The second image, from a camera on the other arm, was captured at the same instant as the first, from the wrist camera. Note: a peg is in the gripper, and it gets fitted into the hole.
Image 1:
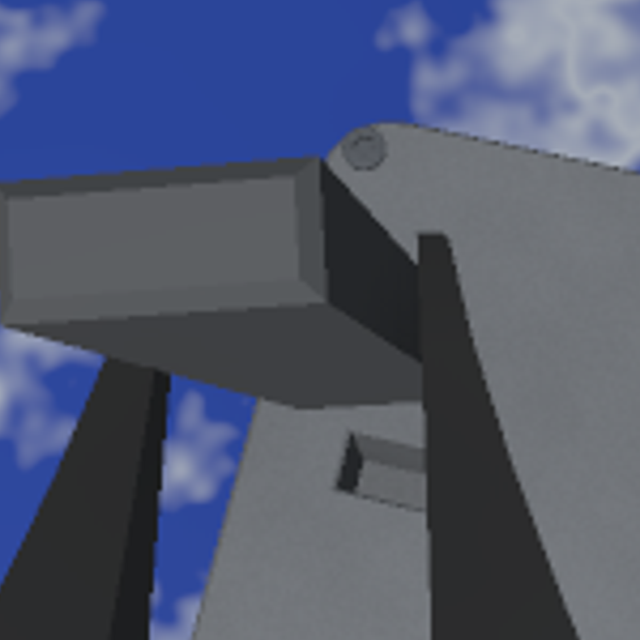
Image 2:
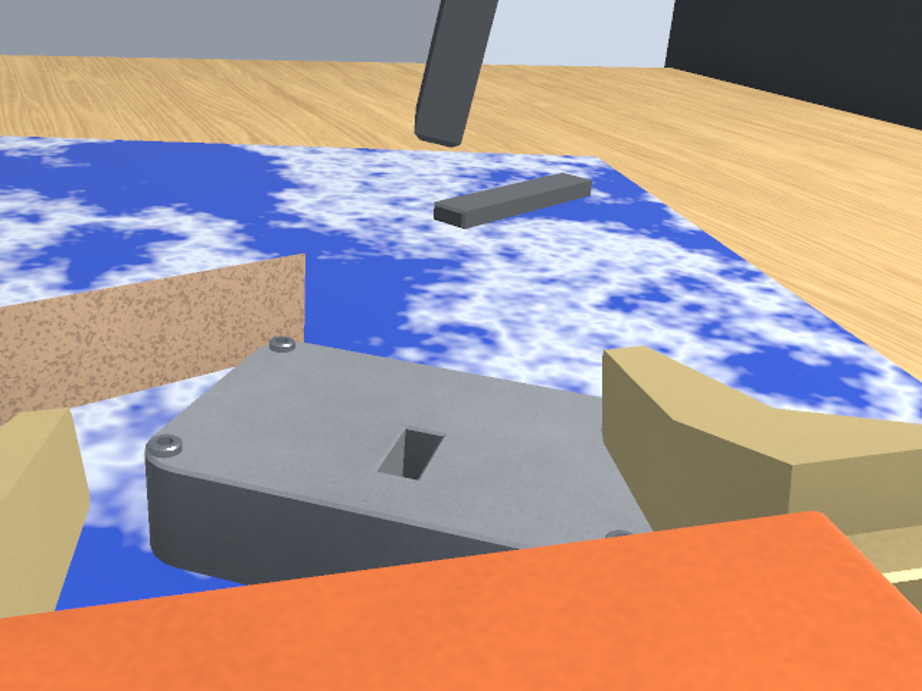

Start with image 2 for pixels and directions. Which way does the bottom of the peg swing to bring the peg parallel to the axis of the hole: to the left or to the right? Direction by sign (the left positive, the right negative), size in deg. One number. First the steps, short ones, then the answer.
Bottom at [435, 132]
20 mm back along its center line: [465, 11]
If it were straight, that would be at [444, 6]
The difference has a component of 21.4 px to the right
At about 6.26 px/mm, that's 21.4 / 6.26 = 3.4 mm
Its back end leans asin(3.4 / 20) = 10° that way, so its bottom points to the left
Answer: -10
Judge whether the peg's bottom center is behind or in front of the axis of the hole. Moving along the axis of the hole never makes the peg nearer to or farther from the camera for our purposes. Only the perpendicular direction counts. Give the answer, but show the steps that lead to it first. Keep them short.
Bottom at [435, 132], hole at [411, 451]
Gap along the axis ≈ 61.2 mm
Pushed straight in, it lands at [413, 447]
Its miss has a component of 4.2 px away from the viewer
Scale that way ≈ 2.6 px/mm
Offset = 4.2 / 2.6 = 1.6 mm
Answer: Behind
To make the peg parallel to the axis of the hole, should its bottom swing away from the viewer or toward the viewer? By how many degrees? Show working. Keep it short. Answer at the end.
If it were straight, the peg would be seen about 79° from end-on
It's seen about 76° from end-on
Its back end leans 79 - 76 = 3° toward the viewer, so its bottom points away from the viewer
Answer: Toward, 3°
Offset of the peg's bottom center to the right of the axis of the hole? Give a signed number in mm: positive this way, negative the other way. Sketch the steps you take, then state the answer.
Bottom at [435, 132], hole at [411, 451]
Gap along the axis ≈ 61.2 mm
Pushed straight in, it lands at [413, 447]
Its miss has a component of 2.6 px to the right
Scale that way ≈ 5.17 px/mm
Offset = 2.6 / 5.17 = 0.5 mm
Answer: 0.5
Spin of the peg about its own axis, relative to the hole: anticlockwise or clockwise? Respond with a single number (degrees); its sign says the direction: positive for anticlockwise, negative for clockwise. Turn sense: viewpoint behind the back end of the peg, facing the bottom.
17
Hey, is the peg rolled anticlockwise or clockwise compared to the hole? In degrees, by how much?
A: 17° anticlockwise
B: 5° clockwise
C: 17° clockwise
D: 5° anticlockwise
A
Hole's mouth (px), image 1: [408, 474]
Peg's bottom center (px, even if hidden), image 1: [385, 367]
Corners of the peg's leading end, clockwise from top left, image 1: [310, 346], [459, 336], [462, 388], [313, 398]
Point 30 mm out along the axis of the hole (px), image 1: [392, 427]
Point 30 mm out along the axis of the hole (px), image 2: [420, 306]
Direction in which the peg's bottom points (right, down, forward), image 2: [-0.25, 0.87, 0.43]
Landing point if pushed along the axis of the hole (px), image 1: [421, 477]
